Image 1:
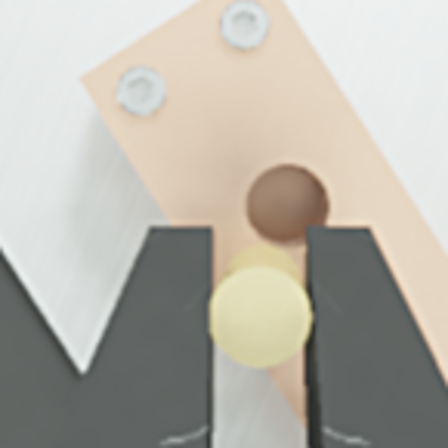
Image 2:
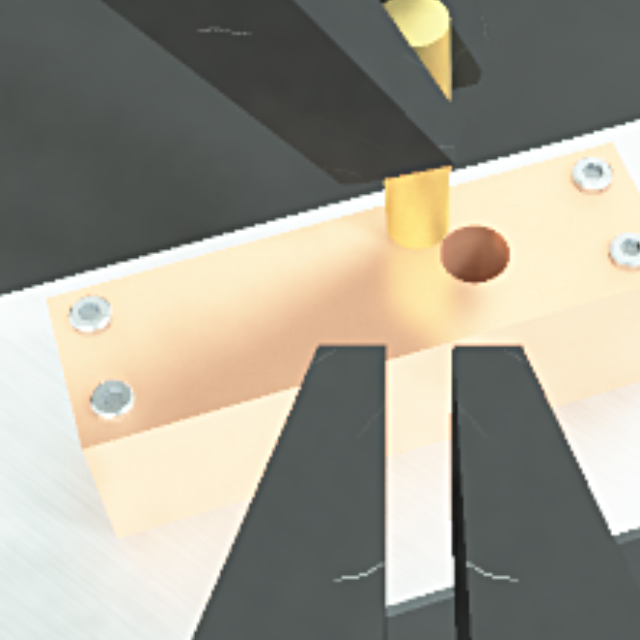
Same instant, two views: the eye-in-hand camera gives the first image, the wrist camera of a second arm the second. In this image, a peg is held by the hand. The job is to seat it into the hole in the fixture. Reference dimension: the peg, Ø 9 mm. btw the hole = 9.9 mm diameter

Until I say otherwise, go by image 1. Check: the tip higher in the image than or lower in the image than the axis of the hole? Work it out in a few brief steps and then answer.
Tip at (262, 284), hole at (287, 206)
Gap along the axis ≈ 0.2 mm
Pushed straight in, it lands at (262, 283)
Its miss has a component of 77.5 px toward the bottom of the picture
Scale that way ≈ 8.61 px/mm
Offset = 77.5 / 8.61 = 9.0 mm
=> lower

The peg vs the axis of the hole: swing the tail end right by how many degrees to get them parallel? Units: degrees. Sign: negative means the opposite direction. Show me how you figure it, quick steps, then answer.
Tip at (262, 284)
30 mm back along its center line: (260, 307)
If it were straight, that would be at (267, 305)
The difference has a component of 6.6 px left
At about 10.42 px/mm, that's 6.6 / 10.42 = 0.6 mm
Its tail end leans asin(0.6 / 30) = 1° that way, so its tip points right
=> 1
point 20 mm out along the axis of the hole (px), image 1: (294, 209)
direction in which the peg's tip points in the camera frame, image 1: [0.02, -0.02, 1.00]
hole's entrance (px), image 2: (474, 253)
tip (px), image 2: (418, 223)
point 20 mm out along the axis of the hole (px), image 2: (476, 163)
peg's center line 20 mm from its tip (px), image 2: (415, 130)
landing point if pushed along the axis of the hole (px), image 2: (418, 225)

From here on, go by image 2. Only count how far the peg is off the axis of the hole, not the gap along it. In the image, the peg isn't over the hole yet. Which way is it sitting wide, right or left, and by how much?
Left, 8.0 mm
